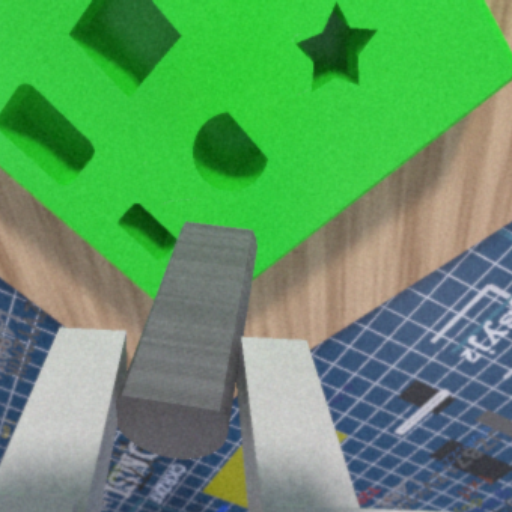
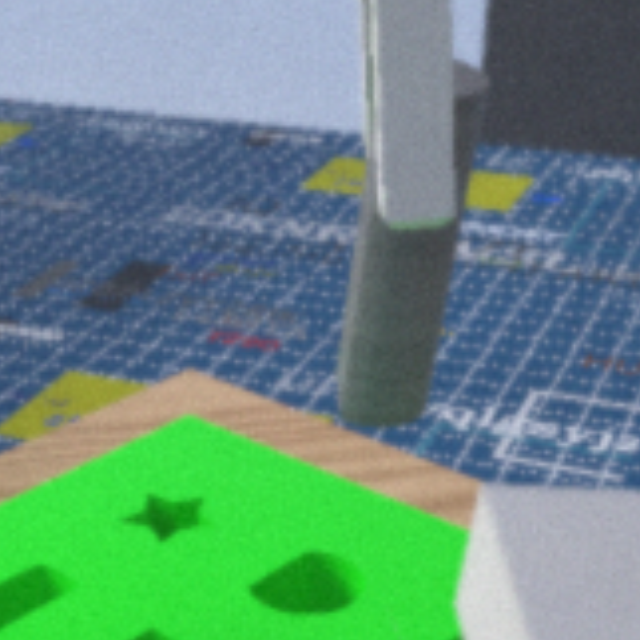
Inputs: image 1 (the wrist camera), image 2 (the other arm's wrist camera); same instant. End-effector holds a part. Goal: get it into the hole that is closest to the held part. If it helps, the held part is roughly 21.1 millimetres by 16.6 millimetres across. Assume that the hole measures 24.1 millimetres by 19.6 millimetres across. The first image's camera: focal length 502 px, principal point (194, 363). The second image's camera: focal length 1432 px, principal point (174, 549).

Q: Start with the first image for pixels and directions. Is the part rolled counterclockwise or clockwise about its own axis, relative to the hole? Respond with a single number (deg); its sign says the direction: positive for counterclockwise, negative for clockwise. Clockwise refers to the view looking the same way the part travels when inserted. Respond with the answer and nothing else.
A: 42
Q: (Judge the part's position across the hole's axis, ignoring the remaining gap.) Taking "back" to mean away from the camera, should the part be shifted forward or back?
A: forward
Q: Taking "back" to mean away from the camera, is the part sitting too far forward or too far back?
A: too far back
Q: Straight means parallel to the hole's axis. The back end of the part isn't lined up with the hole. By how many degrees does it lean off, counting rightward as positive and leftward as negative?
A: -5°
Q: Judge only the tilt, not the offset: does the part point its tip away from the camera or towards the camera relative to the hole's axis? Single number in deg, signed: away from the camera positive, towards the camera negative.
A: -5
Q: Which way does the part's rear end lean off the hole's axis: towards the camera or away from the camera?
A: away
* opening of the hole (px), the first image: (230, 153)
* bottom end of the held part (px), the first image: (217, 245)
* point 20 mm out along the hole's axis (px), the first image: (228, 175)
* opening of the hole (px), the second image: (306, 581)
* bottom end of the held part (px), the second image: (370, 397)
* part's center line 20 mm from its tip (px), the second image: (385, 301)
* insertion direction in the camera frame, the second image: [0.03, 0.85, 0.53]
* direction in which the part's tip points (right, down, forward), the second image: [-0.06, 0.80, 0.60]
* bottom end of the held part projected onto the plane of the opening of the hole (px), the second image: (361, 585)
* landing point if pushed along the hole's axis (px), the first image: (223, 187)
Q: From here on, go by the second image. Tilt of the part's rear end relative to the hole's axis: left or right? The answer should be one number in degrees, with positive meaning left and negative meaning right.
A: -6
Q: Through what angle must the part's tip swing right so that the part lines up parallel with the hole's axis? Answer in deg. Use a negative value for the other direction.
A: 6
